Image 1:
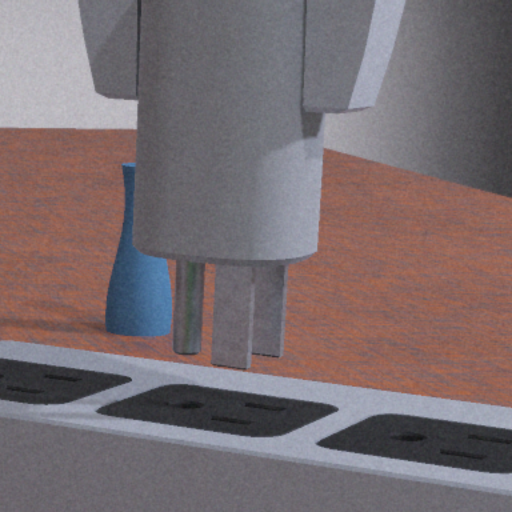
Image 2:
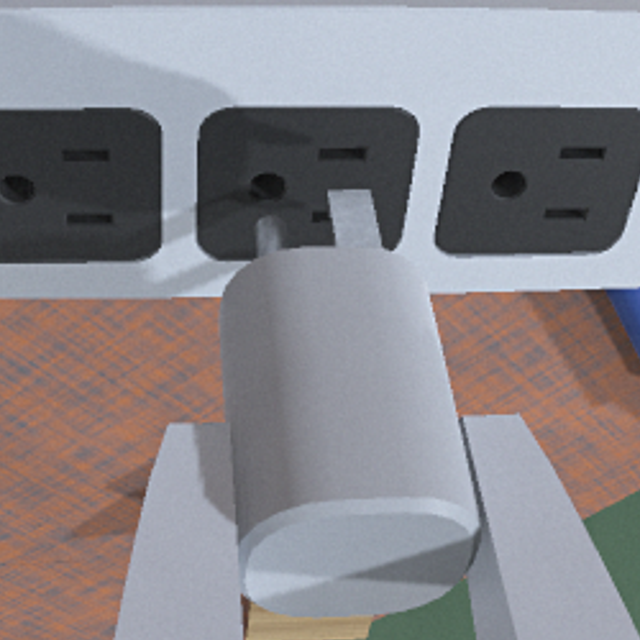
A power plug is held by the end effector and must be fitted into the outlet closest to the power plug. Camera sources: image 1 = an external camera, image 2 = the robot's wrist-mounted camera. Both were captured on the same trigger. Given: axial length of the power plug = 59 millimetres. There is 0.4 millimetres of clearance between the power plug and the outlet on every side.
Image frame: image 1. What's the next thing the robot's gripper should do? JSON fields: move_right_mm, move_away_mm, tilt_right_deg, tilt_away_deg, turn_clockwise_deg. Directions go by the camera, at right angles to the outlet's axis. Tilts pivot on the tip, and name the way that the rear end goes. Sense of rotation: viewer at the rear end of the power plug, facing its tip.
{"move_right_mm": 0.2, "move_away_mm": -0.1, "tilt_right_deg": 0, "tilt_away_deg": 0, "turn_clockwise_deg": 0}
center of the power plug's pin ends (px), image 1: x=218, y=357
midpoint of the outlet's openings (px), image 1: x=217, y=409
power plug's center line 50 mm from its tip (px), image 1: x=234, y=43
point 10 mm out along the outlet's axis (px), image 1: x=220, y=348
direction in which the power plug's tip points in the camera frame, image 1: [-0.03, 0.97, 0.25]
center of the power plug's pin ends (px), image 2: x=309, y=225
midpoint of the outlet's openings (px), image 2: x=305, y=187
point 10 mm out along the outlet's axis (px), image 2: x=311, y=231
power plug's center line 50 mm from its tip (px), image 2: x=350, y=504
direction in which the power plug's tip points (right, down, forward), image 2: [-0.01, -0.65, 0.76]
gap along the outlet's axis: 8.6 mm
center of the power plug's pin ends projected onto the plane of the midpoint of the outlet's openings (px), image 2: x=303, y=187
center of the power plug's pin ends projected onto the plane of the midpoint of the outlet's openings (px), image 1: x=216, y=409
